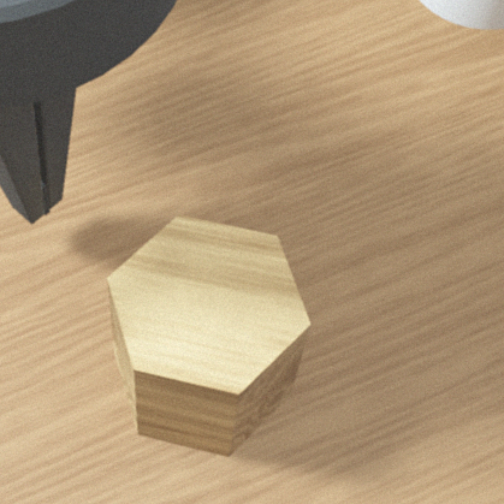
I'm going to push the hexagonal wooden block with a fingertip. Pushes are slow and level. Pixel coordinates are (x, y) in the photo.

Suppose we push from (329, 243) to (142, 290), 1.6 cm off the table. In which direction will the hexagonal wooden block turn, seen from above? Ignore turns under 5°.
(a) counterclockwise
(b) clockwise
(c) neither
a
